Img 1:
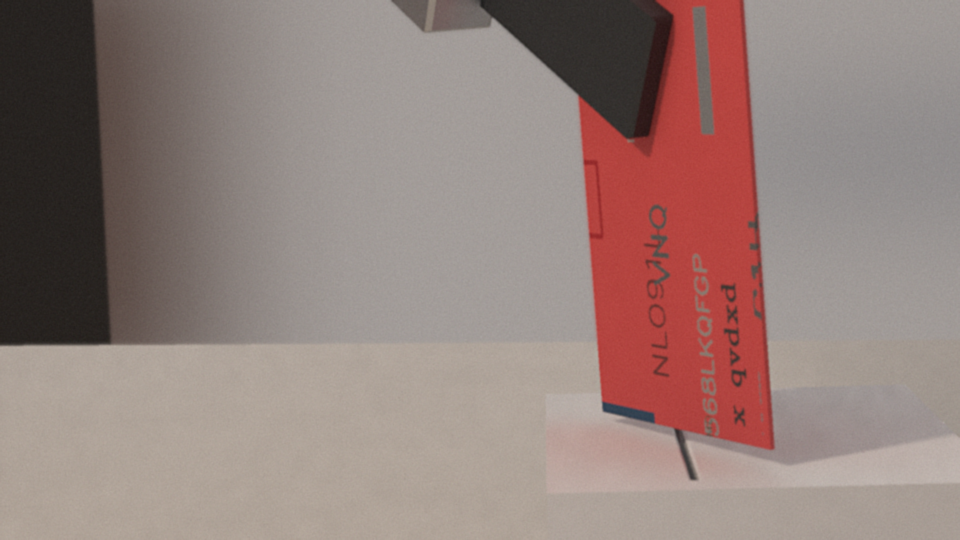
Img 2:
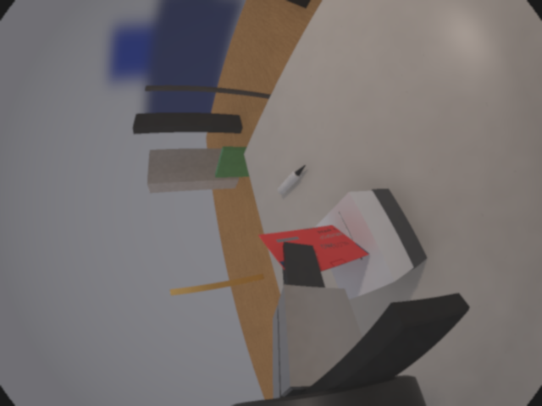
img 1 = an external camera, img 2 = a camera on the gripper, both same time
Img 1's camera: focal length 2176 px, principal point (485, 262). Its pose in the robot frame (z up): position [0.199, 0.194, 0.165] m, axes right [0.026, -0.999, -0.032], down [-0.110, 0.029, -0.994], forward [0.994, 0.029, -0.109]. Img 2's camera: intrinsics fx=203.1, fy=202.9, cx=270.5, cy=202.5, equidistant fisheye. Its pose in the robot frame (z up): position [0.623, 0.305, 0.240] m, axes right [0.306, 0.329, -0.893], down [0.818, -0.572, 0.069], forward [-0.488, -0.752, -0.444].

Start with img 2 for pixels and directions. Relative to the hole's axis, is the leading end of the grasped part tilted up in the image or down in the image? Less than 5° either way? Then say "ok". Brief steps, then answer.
Leading end at (349, 238)
50 mm back along its center line: (311, 247)
If it were straight, that would be at (309, 248)
The difference has a component of 1.1 px up in the image
At about 1.19 px/mm, that's 1.1 / 1.19 = 0.9 mm
Its tail end leans asin(0.9 / 50) = 1° that way, so its leading end points down in the image
Answer: ok

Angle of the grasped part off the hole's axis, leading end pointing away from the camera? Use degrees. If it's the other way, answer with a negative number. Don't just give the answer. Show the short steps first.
If it were straight, the grasped part would be seen about 43° from end-on
It's seen about 41° from end-on
Its tail end leans 43 - 41 = 2° toward the camera, so its leading end points away from the camera
Answer: +2

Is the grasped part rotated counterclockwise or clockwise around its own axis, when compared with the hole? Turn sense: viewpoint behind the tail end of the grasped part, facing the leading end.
Counterclockwise

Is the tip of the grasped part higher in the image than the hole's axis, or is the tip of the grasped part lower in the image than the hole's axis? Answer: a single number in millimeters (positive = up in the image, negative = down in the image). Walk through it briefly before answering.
Leading end at (349, 238), hole at (350, 235)
Gap along the axis ≈ 2.6 mm
Pushed straight in, it lands at (351, 238)
Its miss has a component of 3.3 px down in the image
Scale that way ≈ 1.0 px/mm
Offset = 3.3 / 1.0 = 3.3 mm
Answer: -3.3

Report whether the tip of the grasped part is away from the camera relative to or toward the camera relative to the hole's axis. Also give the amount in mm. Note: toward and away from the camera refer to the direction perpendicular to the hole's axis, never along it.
Toward, 0.9 mm

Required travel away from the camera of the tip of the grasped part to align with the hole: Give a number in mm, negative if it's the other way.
+0.9

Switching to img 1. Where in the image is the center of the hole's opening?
(684, 447)

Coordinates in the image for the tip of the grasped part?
(683, 429)

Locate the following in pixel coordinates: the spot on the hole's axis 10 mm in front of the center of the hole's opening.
(683, 392)

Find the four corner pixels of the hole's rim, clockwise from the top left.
(671, 420), (679, 420), (699, 478), (690, 478)

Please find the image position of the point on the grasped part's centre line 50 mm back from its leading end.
(663, 151)

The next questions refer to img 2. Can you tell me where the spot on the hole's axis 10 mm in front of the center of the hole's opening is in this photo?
(343, 236)

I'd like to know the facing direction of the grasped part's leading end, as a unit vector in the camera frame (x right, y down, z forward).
[0.88, -0.04, 0.48]

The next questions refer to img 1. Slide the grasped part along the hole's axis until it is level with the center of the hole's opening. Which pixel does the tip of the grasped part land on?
(683, 443)
